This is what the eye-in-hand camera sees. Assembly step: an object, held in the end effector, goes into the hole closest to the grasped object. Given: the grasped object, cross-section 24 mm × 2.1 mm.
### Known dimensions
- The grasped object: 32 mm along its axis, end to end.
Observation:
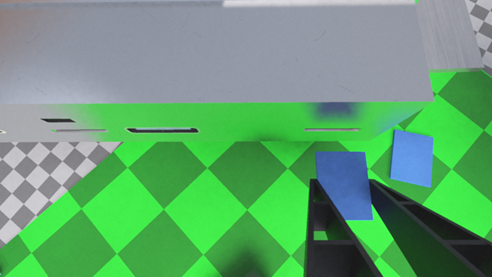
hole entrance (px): [332, 129]
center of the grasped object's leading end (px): [339, 151]
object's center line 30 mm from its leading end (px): [345, 215]
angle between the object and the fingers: 54 degrees
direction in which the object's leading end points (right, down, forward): [0.00, -0.96, 0.27]
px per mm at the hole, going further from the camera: 0.6
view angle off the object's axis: 78 degrees
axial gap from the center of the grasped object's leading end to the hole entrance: 8.4 mm
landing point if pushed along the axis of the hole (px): [338, 135]

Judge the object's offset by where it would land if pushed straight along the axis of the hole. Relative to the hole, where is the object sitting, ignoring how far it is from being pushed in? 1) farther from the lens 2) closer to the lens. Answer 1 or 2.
1

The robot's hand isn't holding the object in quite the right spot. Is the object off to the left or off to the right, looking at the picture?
It's off to the right.

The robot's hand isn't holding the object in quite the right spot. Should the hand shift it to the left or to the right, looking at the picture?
It should shift it to the left.

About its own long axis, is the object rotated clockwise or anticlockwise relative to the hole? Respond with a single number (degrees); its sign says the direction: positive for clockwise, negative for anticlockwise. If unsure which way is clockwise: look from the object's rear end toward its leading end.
2
